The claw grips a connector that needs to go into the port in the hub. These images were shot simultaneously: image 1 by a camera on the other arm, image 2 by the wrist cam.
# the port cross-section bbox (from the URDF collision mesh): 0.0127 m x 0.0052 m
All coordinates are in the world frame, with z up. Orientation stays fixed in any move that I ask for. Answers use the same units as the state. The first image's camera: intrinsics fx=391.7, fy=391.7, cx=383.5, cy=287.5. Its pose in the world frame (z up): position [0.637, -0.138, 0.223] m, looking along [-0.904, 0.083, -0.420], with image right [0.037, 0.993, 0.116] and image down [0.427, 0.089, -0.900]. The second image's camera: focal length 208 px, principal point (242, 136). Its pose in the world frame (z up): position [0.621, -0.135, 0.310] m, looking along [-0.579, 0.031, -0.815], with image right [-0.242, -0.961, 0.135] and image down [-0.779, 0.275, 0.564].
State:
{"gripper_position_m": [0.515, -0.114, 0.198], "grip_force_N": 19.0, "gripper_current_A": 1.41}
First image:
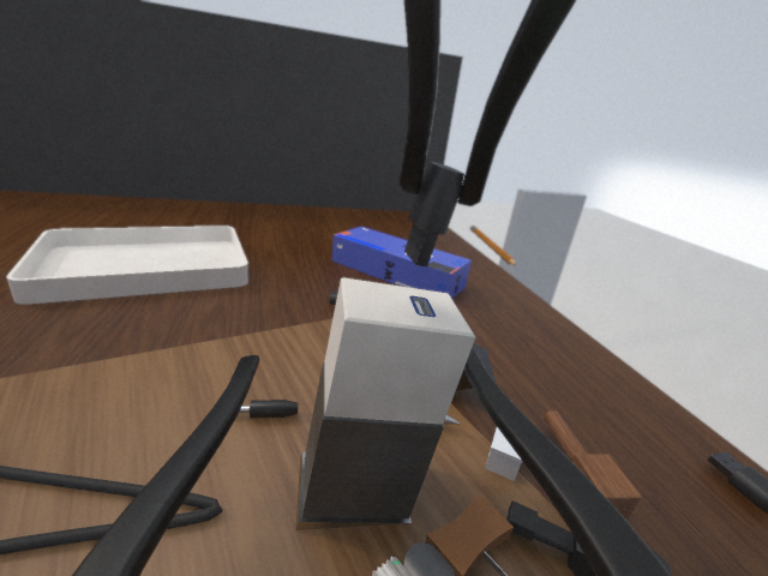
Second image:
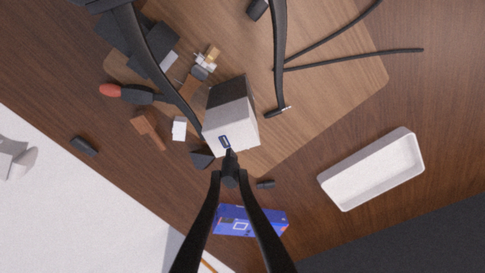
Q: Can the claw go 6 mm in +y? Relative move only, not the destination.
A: [0.000, 0.006, 0.000]

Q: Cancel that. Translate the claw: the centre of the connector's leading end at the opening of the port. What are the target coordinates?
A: [0.515, -0.109, 0.180]
